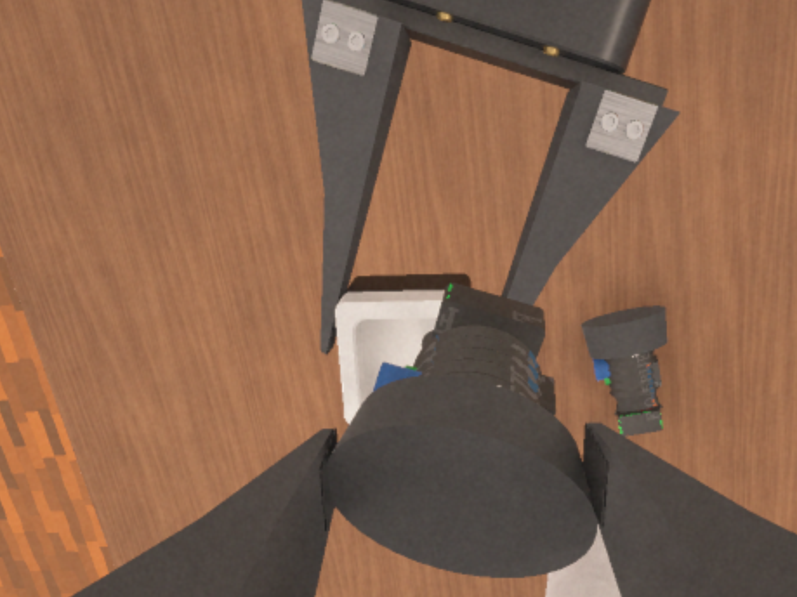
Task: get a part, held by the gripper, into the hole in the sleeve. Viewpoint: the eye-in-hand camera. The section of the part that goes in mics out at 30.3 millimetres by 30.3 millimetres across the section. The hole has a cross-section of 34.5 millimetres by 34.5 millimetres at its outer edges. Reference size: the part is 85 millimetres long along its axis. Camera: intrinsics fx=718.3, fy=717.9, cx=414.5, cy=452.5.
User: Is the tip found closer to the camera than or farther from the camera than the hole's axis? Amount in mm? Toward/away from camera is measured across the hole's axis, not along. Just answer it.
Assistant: Closer, 23.8 mm
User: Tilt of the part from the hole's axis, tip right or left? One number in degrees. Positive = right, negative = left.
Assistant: +3
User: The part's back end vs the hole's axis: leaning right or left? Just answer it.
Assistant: Left
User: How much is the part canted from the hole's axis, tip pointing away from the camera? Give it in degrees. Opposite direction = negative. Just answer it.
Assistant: -6
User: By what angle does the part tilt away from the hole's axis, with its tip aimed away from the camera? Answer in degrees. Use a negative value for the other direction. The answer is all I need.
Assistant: -6
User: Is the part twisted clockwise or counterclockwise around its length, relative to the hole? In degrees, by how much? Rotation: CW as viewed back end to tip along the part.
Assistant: Clockwise, 17°
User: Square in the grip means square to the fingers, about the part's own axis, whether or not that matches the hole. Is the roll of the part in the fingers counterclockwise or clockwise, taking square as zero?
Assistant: Clockwise
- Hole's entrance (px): (404,366)
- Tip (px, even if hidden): (482,338)
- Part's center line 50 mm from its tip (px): (471,421)
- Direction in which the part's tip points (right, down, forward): [0.13, -0.54, 0.83]
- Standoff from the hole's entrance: 31.6 mm
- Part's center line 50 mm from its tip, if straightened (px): (484,403)
